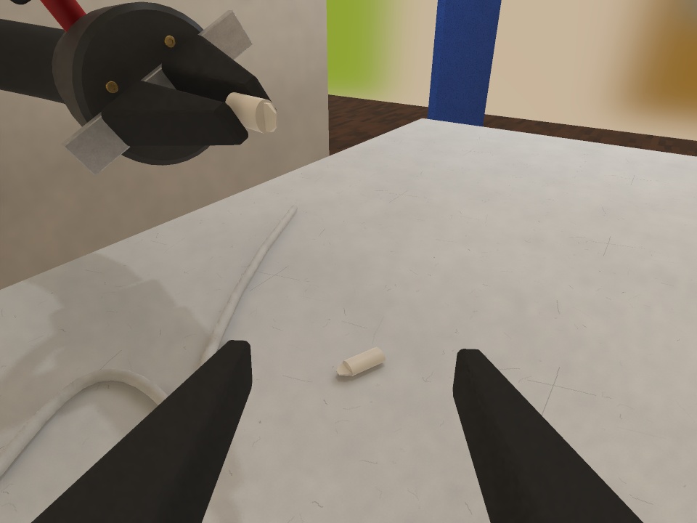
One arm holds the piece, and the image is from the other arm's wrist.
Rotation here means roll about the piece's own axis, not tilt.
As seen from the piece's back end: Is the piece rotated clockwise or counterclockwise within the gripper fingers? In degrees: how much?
30° counterclockwise

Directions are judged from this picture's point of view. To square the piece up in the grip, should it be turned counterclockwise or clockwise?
Counterclockwise

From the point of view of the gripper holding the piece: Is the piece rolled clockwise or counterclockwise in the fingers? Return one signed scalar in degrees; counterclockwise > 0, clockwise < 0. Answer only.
+30

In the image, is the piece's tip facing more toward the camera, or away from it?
Toward

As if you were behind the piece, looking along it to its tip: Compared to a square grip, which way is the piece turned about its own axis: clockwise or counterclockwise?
Counterclockwise
